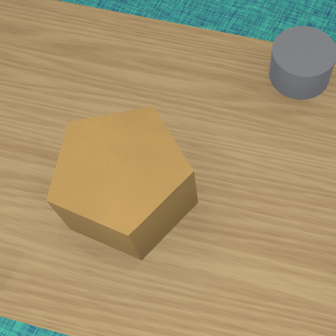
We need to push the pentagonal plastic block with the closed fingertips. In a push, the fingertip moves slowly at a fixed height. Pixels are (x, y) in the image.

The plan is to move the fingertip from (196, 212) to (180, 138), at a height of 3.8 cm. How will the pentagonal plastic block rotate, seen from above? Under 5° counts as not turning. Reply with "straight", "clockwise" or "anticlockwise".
anticlockwise
